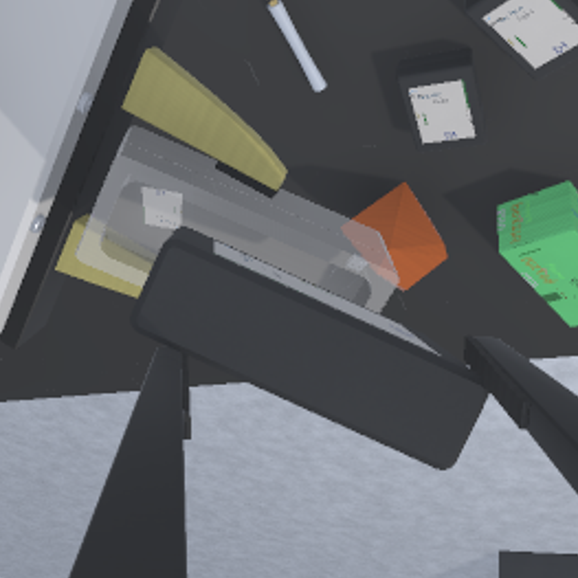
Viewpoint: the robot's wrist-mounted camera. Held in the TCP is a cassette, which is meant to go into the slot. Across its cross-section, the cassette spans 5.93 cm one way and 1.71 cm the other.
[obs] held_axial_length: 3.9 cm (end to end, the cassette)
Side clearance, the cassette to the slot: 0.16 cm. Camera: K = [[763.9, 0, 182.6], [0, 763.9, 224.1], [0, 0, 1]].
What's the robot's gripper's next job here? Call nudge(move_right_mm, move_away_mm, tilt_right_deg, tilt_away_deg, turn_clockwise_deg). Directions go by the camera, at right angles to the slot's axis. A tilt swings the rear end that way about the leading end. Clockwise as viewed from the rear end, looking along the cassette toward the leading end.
nudge(-10.7, -5.0, -3, 20, 0)

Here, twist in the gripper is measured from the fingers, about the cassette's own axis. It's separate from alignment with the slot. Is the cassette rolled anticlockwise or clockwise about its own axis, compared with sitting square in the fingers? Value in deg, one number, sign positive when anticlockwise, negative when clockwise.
-25.8
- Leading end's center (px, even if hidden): (287,315)
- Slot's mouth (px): (236,267)
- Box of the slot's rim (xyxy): [94, 175, 378, 351]
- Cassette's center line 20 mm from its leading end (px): (297,333)
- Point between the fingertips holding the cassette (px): (325,351)
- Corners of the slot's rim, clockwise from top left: (127,175), (378,283), (336,351), (94,251)
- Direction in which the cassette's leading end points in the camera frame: [0.04, -0.06, 1.00]
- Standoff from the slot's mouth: 14.5 mm
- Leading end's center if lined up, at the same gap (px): (236,297)
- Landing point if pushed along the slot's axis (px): (283,283)
